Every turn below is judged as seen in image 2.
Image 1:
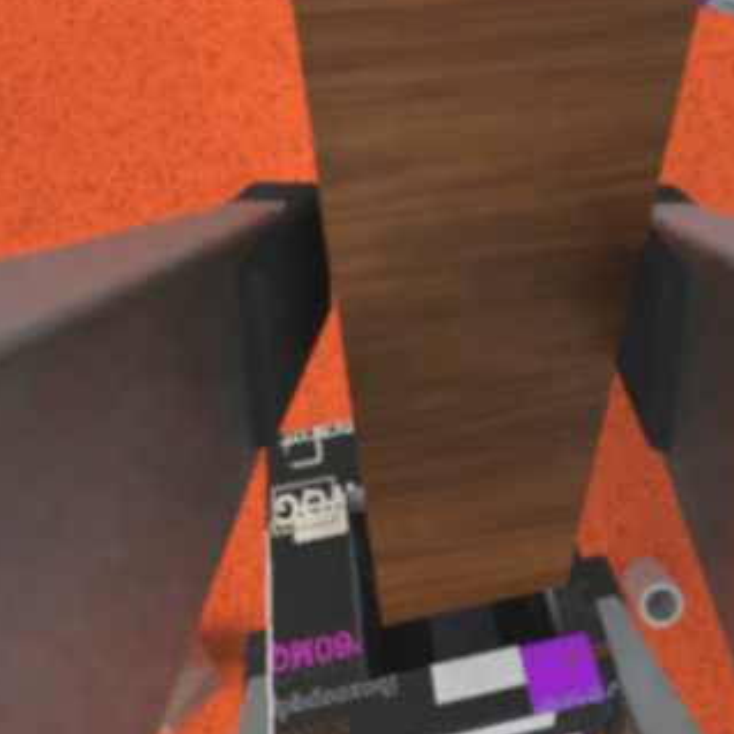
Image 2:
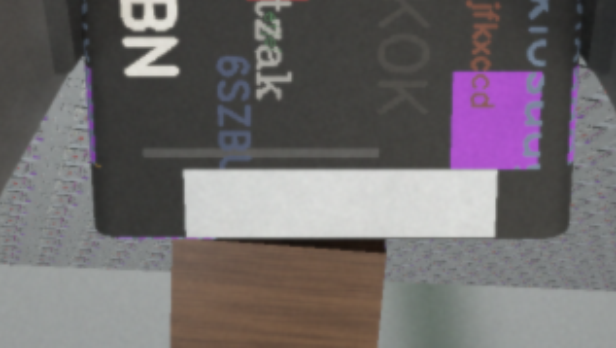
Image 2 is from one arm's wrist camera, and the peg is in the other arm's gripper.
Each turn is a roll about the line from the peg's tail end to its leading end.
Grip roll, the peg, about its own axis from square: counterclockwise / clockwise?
Clockwise
